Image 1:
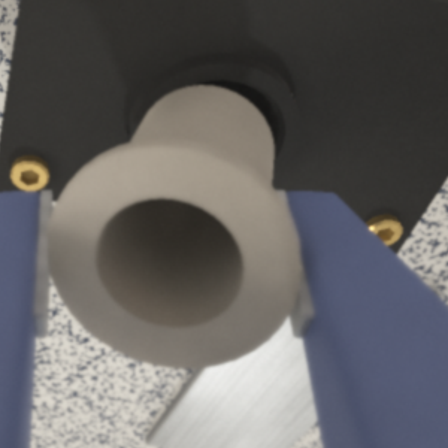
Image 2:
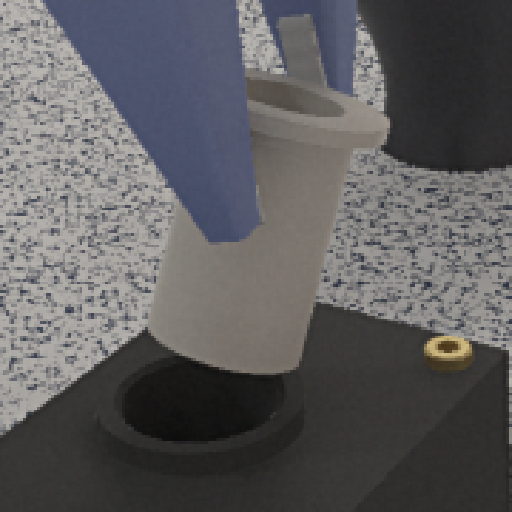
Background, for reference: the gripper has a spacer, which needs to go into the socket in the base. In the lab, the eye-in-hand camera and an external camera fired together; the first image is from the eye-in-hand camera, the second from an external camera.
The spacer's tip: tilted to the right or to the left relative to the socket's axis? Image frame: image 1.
Right
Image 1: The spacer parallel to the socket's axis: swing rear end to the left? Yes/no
No
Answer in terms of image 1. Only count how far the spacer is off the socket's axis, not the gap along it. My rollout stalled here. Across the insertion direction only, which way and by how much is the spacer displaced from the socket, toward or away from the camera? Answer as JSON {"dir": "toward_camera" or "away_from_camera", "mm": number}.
{"dir": "toward_camera", "mm": 3.0}
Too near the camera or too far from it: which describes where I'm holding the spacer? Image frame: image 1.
Too near the camera.
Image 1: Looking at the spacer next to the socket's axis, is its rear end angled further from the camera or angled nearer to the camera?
Nearer
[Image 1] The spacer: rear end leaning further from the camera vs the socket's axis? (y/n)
No
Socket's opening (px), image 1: (214, 139)
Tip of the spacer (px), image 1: (203, 151)
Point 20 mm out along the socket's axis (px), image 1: (236, 232)
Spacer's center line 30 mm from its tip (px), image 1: (167, 264)
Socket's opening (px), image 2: (199, 395)
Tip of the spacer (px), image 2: (223, 340)
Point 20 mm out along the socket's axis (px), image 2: (187, 241)
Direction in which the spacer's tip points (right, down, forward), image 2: [-0.23, 0.96, 0.13]
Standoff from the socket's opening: 6.3 mm
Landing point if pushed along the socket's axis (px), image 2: (226, 387)
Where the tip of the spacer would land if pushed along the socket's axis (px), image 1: (198, 126)
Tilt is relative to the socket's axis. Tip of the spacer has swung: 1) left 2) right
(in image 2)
1
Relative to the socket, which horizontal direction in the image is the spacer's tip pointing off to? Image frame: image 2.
Left
